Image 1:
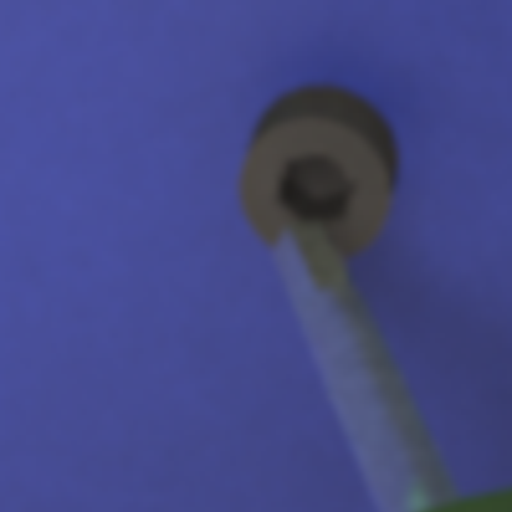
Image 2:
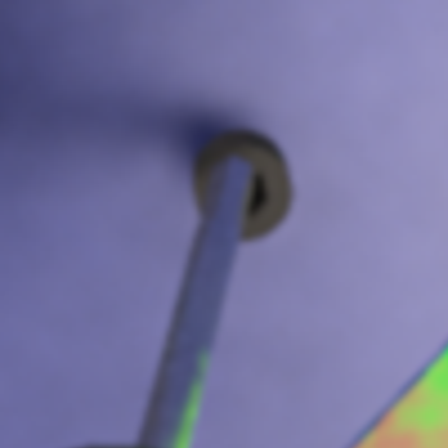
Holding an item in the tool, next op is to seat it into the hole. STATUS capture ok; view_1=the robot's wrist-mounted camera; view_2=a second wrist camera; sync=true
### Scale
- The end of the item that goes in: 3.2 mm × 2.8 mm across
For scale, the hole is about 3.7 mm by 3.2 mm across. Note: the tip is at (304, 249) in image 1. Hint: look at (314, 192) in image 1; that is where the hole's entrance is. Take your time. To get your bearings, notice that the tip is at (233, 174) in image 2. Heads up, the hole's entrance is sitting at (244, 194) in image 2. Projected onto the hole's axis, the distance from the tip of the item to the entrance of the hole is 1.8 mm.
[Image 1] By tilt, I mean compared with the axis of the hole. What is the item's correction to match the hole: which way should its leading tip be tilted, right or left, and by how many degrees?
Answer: Right, 13 degrees
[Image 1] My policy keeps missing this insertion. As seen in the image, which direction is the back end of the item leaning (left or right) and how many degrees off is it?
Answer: Right, 13 degrees
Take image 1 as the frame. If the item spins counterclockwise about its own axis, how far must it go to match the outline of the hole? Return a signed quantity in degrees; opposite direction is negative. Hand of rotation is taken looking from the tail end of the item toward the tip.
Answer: 14
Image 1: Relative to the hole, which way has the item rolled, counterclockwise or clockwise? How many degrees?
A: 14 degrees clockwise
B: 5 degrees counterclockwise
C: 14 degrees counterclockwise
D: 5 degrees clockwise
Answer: A
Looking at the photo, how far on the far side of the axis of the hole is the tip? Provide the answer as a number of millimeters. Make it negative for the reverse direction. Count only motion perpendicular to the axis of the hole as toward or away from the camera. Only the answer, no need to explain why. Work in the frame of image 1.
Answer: 2
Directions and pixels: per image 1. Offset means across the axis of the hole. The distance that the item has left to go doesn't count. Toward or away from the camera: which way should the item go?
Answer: Toward the camera
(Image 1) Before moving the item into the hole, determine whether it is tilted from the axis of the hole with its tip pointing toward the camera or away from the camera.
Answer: away
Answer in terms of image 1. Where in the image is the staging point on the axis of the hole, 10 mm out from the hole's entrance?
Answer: (292, 271)
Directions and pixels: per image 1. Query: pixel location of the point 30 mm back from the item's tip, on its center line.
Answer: (412, 488)
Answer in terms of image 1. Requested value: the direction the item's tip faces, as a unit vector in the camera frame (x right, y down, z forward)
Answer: [-0.25, -0.49, 0.84]
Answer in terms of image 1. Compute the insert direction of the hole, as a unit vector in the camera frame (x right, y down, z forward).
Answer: [0.00, -0.55, 0.84]
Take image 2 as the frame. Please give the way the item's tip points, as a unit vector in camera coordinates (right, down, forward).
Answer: [0.18, -0.60, 0.78]
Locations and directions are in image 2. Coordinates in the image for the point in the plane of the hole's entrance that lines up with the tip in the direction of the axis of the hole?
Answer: (232, 167)
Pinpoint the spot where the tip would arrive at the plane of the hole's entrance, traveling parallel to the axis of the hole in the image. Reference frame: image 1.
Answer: (308, 235)
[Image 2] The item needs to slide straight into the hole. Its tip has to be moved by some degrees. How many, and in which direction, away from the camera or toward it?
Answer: 8 degrees, away from the camera.
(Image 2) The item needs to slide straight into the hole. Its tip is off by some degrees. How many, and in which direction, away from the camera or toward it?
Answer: 8 degrees, toward the camera.
